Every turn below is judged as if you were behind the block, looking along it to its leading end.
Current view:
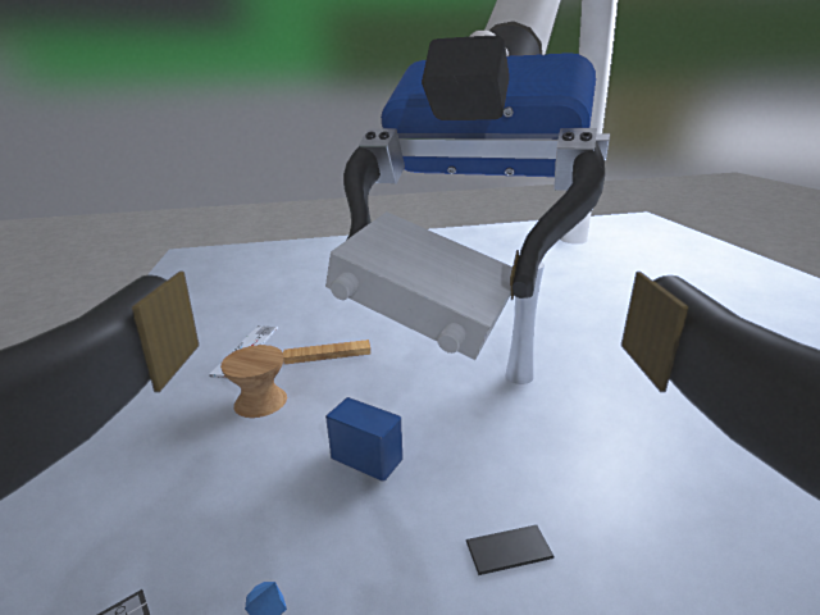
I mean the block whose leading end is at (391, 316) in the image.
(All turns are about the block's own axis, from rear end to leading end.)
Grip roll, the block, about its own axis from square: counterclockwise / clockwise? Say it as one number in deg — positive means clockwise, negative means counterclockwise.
-18
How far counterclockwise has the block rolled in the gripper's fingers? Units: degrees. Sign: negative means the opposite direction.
18
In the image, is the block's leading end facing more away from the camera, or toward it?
Toward
